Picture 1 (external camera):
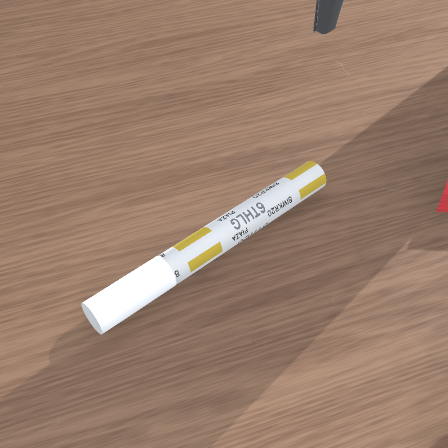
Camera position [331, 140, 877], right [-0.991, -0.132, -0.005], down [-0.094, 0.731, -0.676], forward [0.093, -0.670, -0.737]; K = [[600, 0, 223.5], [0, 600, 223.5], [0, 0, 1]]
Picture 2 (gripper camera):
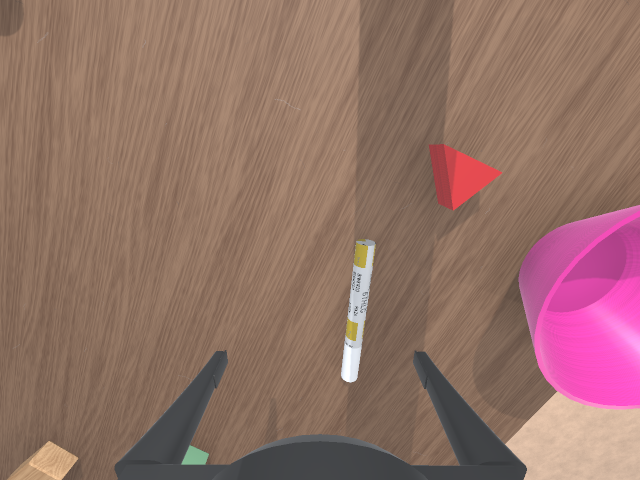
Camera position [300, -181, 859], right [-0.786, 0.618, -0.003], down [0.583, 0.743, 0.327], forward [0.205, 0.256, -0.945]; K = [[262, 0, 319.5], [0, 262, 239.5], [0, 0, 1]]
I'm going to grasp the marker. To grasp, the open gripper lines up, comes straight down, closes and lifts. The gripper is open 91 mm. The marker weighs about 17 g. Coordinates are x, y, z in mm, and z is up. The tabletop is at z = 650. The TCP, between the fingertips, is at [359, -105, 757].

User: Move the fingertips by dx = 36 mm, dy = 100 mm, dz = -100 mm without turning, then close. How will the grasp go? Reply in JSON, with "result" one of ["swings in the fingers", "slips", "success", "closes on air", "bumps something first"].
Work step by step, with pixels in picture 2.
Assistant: Open fingertips: [308, 361] and [401, 362]
Their height above the table: 7 mm
Way in: clear.
The fingers overlap it by 9 mm from their tips.
Width at the pads: 15 mm
Once gripped, the pads press on it head-on.
Weight: about 17 g
Center of mass: [356, 315], 54 mm horizontally from the middle of where it's gripped
The pads can hold that.
Answer: {"result": "success"}
